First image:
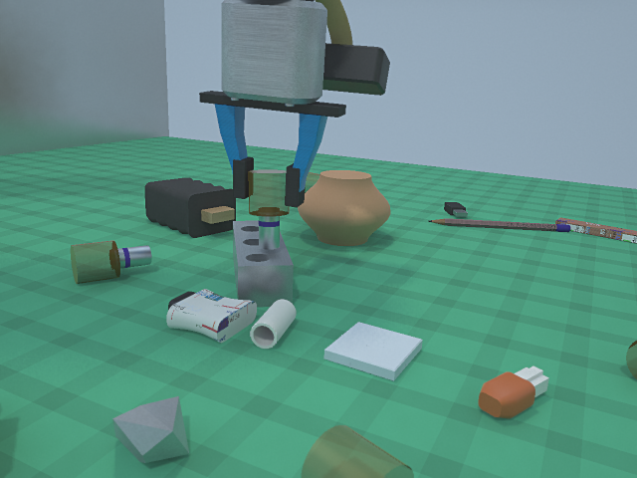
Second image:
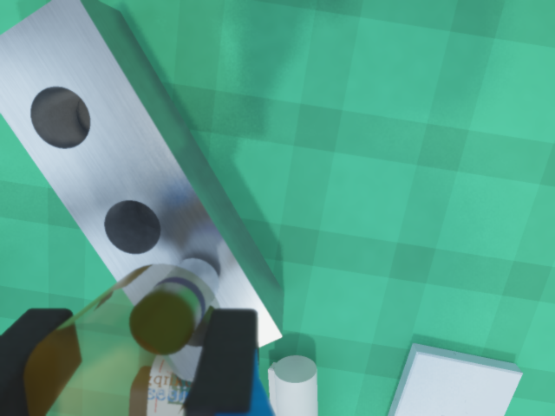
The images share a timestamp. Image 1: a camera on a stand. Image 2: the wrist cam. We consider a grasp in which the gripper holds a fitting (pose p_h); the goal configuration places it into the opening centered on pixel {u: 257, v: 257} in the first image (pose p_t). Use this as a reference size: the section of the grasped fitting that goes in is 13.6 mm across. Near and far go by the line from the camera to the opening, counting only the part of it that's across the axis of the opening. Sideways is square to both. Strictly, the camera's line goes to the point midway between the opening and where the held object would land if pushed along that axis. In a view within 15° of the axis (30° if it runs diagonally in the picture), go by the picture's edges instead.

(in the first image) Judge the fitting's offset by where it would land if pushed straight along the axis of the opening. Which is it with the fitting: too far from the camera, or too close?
Too far from the camera, 13 mm.
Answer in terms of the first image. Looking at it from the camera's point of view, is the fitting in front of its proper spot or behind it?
behind
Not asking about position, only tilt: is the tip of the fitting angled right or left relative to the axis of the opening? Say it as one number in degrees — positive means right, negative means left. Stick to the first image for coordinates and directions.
1.1
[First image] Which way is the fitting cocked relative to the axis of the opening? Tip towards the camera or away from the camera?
Towards
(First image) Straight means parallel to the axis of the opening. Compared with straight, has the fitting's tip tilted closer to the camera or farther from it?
Closer to the camera.
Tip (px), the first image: (269, 247)
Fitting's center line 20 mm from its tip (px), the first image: (269, 216)
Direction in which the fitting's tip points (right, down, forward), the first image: [-0.01, 0.98, 0.21]
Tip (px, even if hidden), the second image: (195, 281)
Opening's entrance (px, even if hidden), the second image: (195, 323)
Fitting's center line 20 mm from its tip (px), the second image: (169, 314)
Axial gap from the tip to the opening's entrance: 3 mm
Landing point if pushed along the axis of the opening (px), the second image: (197, 277)
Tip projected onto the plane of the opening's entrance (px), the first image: (269, 251)
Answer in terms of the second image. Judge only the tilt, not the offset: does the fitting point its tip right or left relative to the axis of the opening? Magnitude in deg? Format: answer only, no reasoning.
4.5° right
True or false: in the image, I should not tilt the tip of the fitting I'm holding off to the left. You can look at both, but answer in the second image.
False
